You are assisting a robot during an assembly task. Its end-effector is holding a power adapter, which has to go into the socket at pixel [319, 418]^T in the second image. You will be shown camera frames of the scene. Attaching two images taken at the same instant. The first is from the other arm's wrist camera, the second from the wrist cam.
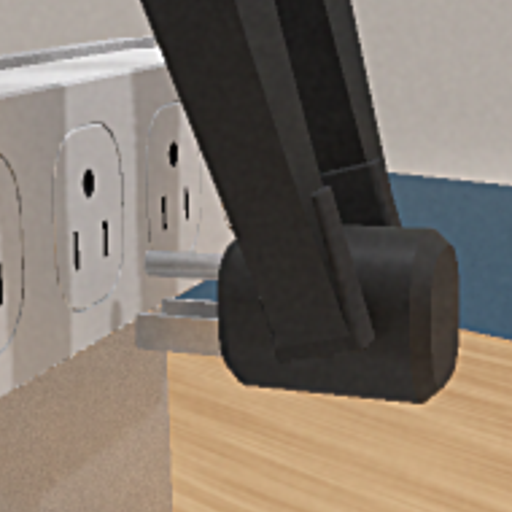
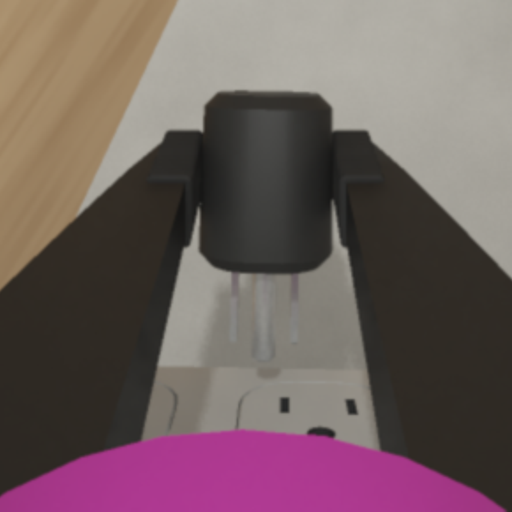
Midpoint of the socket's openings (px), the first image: [90, 216]
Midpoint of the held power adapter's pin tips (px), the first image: [148, 295]
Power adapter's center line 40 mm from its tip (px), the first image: [380, 311]
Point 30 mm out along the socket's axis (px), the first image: [260, 222]
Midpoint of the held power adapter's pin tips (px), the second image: [263, 347]
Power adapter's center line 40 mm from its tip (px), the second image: [267, 141]
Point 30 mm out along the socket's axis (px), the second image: [320, 239]
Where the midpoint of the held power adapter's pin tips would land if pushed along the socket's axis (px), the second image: [262, 381]
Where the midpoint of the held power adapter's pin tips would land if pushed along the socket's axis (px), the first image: [117, 292]
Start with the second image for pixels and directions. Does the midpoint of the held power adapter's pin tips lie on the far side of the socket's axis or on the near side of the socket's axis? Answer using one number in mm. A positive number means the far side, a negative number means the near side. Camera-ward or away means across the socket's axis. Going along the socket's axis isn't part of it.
16
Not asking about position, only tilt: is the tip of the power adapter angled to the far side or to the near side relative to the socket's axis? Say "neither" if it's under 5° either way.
neither
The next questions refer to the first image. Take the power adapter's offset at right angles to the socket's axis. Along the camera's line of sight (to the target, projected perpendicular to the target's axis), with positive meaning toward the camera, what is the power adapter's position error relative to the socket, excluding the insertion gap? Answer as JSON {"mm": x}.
{"mm": -14}
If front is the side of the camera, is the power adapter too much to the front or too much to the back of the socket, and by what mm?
Too much to the back, 14 mm.
